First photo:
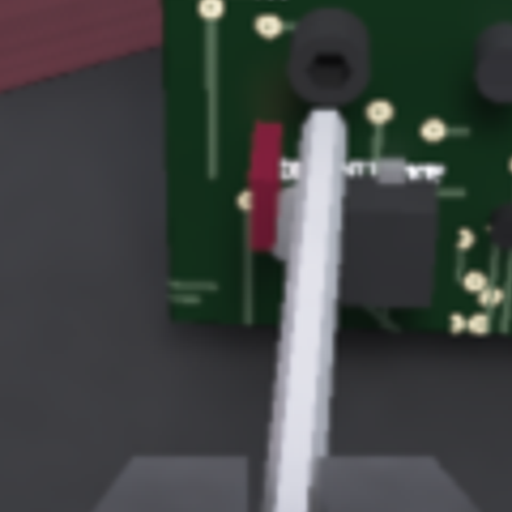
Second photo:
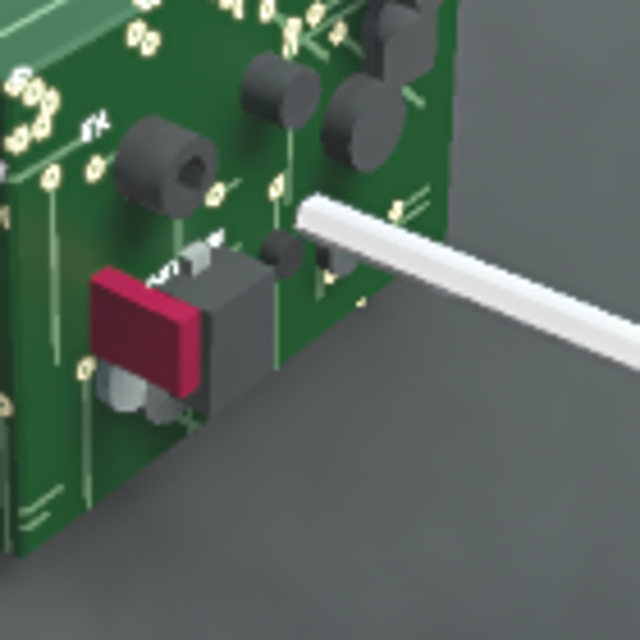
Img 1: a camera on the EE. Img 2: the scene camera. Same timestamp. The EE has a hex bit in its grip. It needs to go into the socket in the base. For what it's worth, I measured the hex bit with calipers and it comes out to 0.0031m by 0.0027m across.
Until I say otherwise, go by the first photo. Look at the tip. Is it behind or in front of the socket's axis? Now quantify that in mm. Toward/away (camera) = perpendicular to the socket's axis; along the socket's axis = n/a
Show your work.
The first photo: tip at (325, 126), socket at (329, 71)
The second photo: tip at (307, 215), socket at (190, 178)
Let g be the gap along the axis, d the offset away from the first photo's camera, and s the offset to the right in the first photo
s ≈ -0.1 mm
In the first photo it looks 4.0 mm out along the axis: 0.49 g + 0.87 d = 4.0
In the second photo it looks 8.6 mm out along the axis: 0.84 g + 0.34 d + 0.42 s = 8.6
Solving: g = 10.9 mm, d = -1.6 mm
Answer: In front, 1.6 mm
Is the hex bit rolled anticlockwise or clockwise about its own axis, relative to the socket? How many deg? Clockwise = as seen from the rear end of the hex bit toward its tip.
Hard to tell from this view: probably between 17° clockwise and 12° anticlockwise. A closer look or another angle would help.
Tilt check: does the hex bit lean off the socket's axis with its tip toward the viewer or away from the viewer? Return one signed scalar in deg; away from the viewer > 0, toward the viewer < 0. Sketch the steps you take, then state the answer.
If it were straight, the hex bit would be seen about 31° from end-on
It's seen about 29° from end-on
Its rear end leans 31 - 29 = 2° toward the viewer, so its tip points away from the viewer
Answer: 2
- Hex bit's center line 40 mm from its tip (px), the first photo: (294, 480)
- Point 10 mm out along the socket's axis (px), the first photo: (326, 136)
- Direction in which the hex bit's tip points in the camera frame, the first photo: [0.08, -0.54, 0.84]
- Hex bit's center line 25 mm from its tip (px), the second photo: (605, 338)
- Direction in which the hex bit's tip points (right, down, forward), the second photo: [-0.77, -0.27, 0.59]
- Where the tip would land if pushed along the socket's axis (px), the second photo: (189, 162)
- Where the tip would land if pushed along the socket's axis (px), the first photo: (328, 55)
